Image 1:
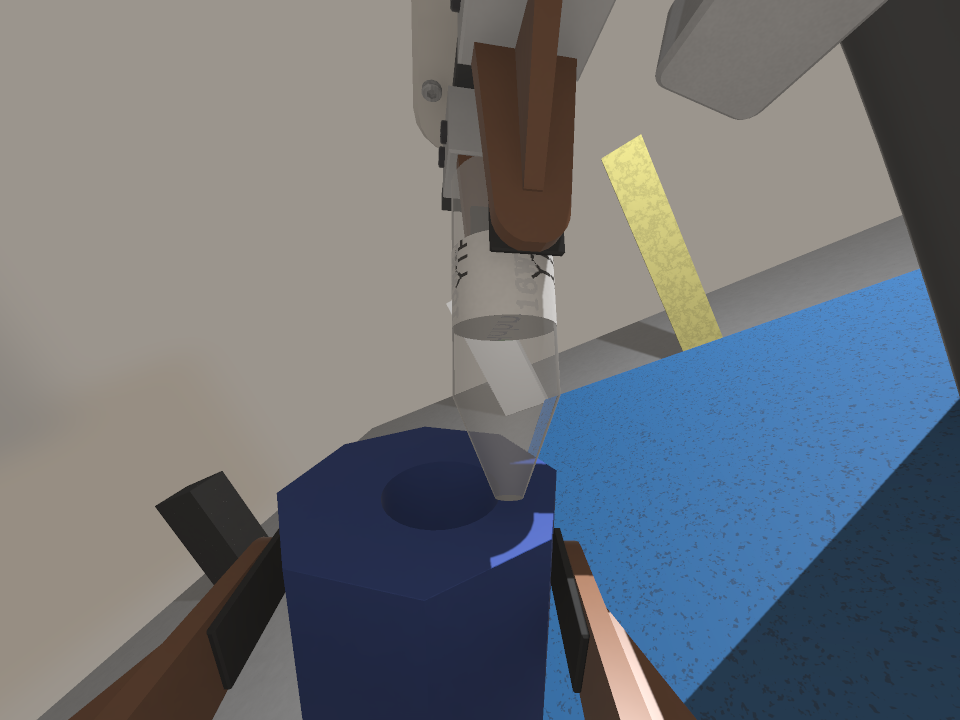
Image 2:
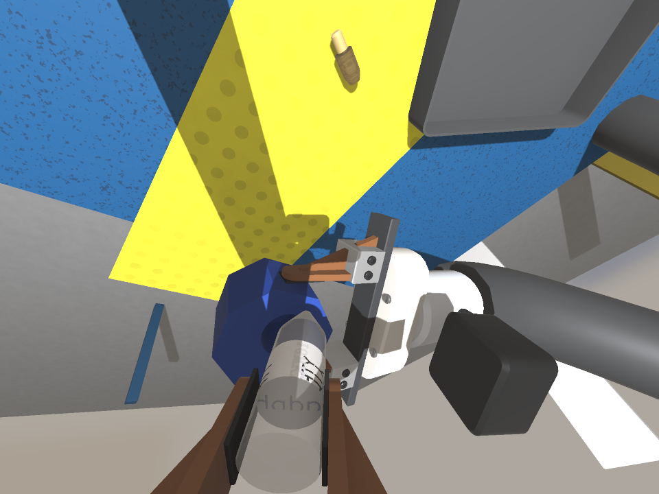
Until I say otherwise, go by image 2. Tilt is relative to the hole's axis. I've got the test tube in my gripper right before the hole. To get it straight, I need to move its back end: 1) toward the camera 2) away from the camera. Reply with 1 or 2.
2

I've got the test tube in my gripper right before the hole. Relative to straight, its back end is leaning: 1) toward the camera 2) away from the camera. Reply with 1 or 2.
1

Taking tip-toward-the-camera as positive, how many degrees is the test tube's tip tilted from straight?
-9 degrees

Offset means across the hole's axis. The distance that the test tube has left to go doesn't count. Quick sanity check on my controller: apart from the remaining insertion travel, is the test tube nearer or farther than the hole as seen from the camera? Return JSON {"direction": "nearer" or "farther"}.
{"direction": "nearer"}

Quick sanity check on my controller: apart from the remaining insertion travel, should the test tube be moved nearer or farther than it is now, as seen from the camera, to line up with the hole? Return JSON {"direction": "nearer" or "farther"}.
{"direction": "farther"}

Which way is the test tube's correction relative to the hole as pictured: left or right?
Left

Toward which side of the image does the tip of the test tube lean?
Right

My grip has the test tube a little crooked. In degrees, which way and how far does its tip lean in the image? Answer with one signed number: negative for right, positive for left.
-20°
